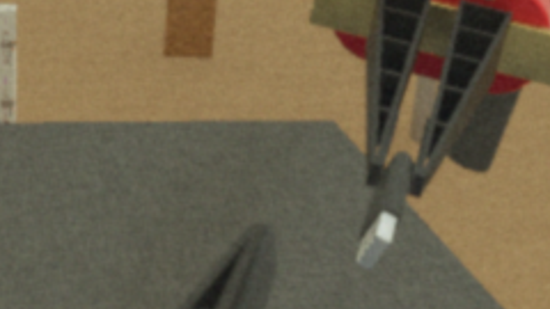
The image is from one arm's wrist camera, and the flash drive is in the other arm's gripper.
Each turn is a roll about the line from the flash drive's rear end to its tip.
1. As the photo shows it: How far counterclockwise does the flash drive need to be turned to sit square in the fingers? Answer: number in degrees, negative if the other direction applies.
+18
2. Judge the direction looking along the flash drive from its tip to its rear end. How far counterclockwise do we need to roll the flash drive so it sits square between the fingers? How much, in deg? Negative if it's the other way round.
+18
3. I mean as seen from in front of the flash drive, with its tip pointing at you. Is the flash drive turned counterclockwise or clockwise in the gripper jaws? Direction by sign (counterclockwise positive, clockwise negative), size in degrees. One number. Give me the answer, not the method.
-18
